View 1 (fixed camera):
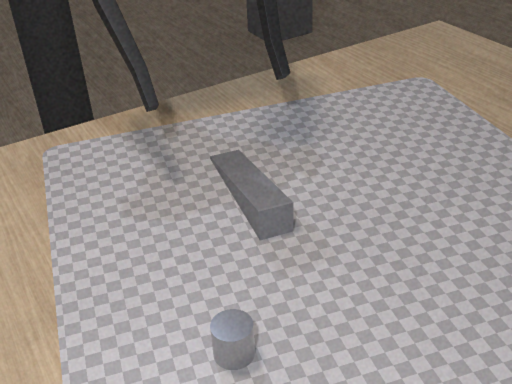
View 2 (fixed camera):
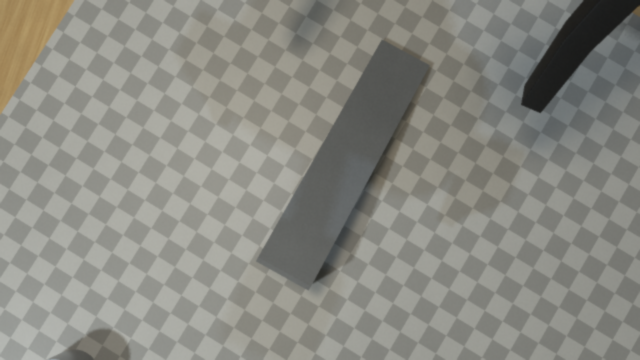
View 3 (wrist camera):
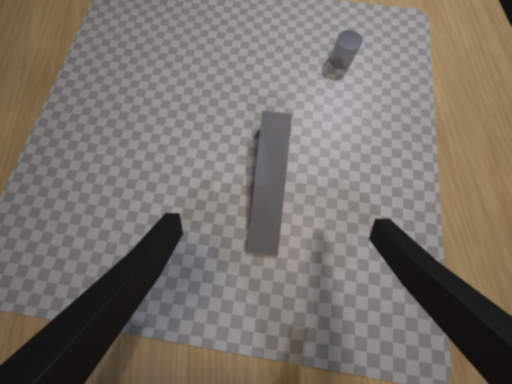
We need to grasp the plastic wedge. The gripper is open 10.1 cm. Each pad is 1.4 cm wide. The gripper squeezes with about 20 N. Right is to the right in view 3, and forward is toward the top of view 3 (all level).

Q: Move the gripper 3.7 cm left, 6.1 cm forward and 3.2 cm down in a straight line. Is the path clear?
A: Yes.
